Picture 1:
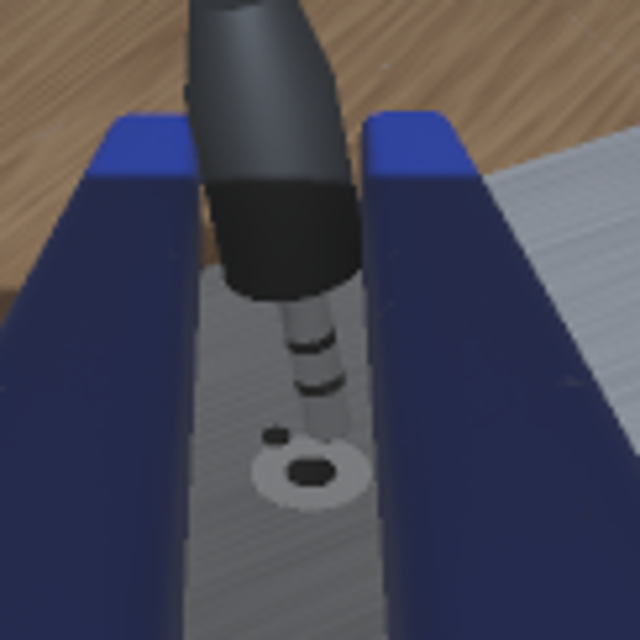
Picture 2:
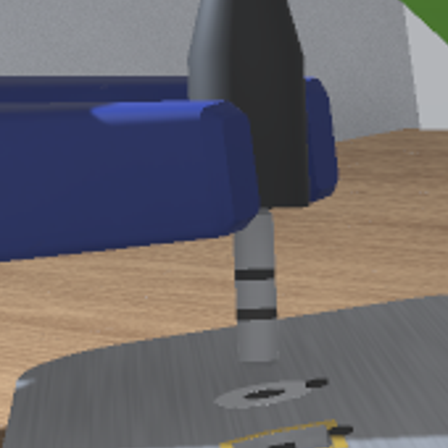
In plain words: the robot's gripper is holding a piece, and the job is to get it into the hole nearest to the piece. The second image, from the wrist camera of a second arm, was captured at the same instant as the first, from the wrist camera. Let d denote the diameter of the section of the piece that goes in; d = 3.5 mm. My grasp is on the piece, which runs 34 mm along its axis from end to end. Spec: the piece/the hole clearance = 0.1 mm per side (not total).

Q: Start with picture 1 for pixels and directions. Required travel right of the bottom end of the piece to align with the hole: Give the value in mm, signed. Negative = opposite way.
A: -1.4

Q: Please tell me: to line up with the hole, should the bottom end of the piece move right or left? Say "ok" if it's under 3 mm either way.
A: ok

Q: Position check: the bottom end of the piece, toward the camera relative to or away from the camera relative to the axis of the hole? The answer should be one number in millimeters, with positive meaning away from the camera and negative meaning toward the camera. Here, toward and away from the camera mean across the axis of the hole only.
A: 0.7

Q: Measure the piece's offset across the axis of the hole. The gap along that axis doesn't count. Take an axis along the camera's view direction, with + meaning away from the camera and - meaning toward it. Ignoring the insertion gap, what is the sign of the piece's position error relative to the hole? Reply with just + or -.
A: +
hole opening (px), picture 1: [311, 472]
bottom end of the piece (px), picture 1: [330, 432]
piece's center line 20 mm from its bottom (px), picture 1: [279, 185]
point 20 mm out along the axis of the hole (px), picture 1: [310, 228]
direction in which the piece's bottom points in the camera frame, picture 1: [0.18, 0.87, 0.46]
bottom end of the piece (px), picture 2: [258, 366]
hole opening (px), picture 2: [264, 394]
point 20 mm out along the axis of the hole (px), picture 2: [230, 174]
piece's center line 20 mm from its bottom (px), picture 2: [249, 141]
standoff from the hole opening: 2.9 mm
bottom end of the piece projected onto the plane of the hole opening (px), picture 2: [263, 398]
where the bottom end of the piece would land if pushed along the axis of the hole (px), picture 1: [330, 466]
